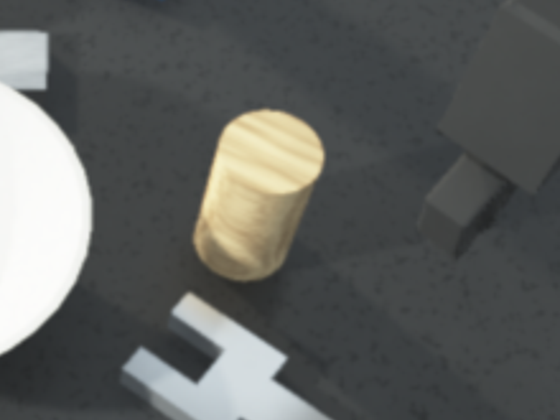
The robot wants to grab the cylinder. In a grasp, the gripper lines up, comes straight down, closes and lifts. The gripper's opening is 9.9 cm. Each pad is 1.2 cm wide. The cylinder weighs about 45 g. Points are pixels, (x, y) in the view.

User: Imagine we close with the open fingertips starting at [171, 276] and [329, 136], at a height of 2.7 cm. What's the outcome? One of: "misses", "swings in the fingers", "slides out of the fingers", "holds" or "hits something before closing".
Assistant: holds
